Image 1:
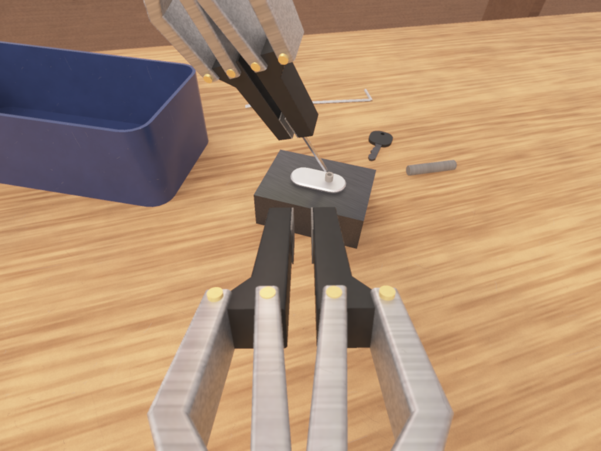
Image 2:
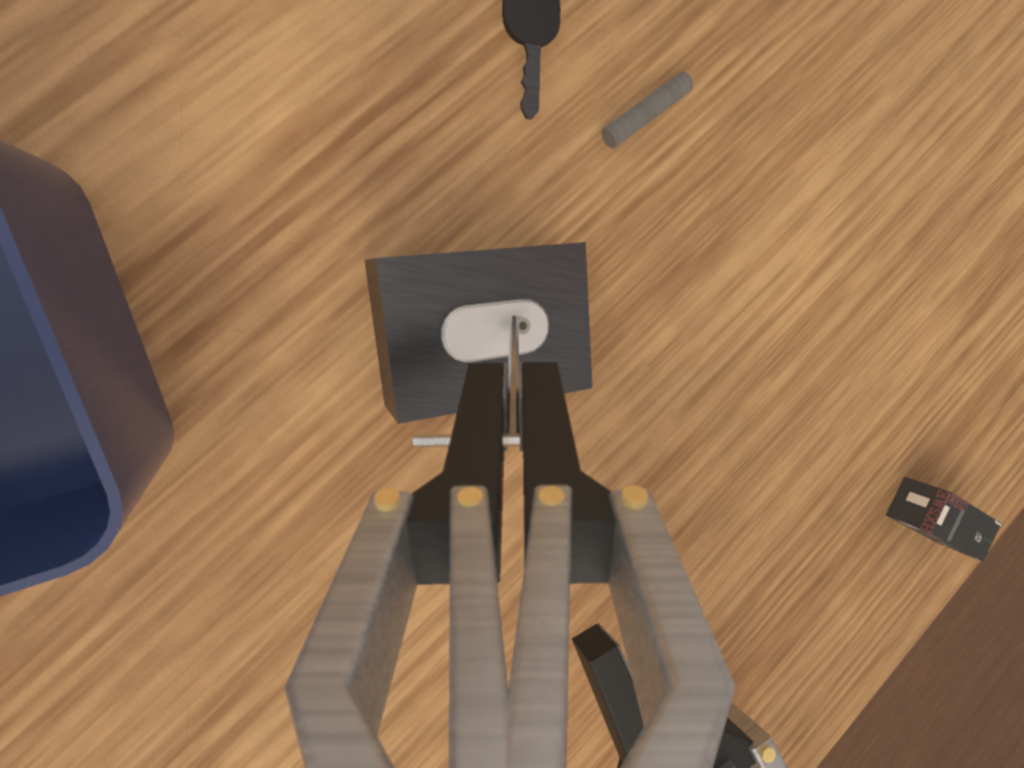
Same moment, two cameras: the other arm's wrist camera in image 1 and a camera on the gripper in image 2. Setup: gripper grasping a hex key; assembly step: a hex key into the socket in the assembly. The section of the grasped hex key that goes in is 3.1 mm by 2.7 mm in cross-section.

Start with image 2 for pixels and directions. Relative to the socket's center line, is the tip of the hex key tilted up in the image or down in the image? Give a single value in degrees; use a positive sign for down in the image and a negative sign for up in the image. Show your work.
Tip at [514, 318]
50 mm back along its center line: [513, 398]
If it were straight, that would be at [585, 333]
The difference has a component of 79.5 px down in the image
At about 3.77 px/mm, that's 79.5 / 3.77 = 21.1 mm
Its tail end leans asin(21.1 / 50) = 25° that way, so its tip points up in the image
Final answer: -25
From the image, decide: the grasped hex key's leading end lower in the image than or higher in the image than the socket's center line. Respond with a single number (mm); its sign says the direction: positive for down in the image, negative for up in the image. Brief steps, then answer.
Tip at [514, 318], socket at [522, 325]
Gap along the axis ≈ 0.8 mm
Pushed straight in, it lands at [513, 318]
Its miss has a component of 5.2 px up in the image
Scale that way ≈ 2.9 px/mm
Offset = 5.2 / 2.9 = 1.8 mm
Final answer: -1.8
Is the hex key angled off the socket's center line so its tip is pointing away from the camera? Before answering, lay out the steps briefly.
Tip at [514, 318]
50 mm back along its center line: [513, 398]
If it were straight, that would be at [585, 333]
The difference has a component of 44.9 px towards the camera
At about 3.37 px/mm, that's 44.9 / 3.37 = 13.3 mm
Its tail end leans asin(13.3 / 50) = 15° that way, so its tip points away from the camera
Final answer: yes
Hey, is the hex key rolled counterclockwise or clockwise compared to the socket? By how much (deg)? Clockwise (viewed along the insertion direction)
Hard to tell from this view: probably between 10° clockwise and 19° counterclockwise. I'd look again from closer, or from another side.
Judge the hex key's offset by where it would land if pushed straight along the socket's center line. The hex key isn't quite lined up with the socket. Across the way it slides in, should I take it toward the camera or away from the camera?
away
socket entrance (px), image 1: [329, 174]
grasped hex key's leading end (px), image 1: [325, 170]
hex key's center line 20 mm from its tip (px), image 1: [314, 152]
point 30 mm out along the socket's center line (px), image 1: [333, 138]
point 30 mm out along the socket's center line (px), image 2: [562, 334]
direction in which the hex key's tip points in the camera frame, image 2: [0.00, -0.53, 0.85]
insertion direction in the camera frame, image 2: [-0.38, -0.19, 0.91]
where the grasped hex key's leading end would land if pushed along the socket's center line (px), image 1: [325, 171]
